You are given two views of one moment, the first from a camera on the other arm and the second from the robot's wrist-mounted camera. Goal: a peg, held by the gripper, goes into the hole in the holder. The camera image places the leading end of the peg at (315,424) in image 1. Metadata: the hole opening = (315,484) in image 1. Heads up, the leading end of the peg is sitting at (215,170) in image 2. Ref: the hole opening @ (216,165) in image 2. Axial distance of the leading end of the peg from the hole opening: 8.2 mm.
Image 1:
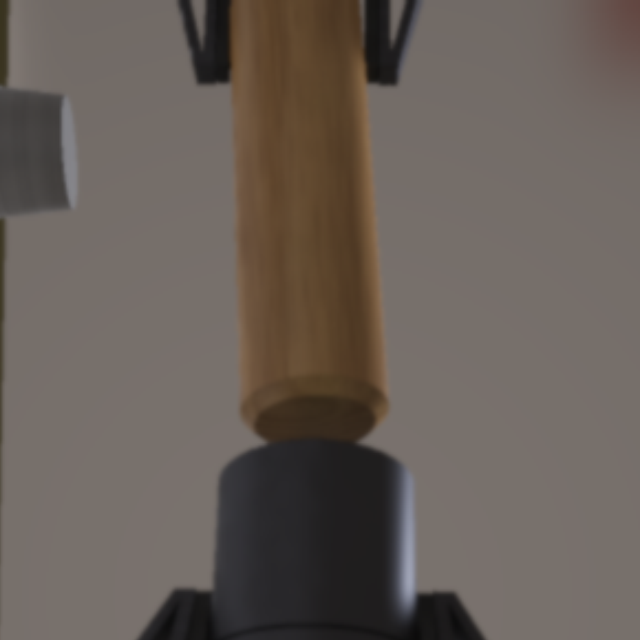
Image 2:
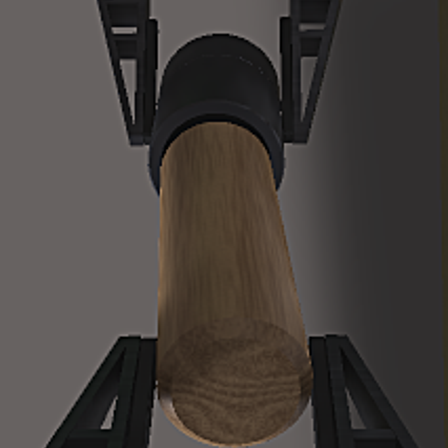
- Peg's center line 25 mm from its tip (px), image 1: (308,275)
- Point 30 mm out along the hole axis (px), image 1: (318,307)
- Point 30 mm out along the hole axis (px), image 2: (212,236)
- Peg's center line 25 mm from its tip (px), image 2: (220,226)
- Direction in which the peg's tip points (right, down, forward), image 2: [-0.02, -0.53, 0.85]
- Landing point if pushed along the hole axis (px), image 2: (216,153)
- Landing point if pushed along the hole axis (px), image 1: (314,475)
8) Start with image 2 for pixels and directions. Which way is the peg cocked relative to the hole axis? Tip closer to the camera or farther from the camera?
Farther
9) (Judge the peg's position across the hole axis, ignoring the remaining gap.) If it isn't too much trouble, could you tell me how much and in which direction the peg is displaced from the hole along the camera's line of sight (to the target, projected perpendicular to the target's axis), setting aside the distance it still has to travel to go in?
2.7 mm toward the camera
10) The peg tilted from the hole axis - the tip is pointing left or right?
Left
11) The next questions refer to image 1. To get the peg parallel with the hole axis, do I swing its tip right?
No
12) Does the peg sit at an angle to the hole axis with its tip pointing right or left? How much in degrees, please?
3° right
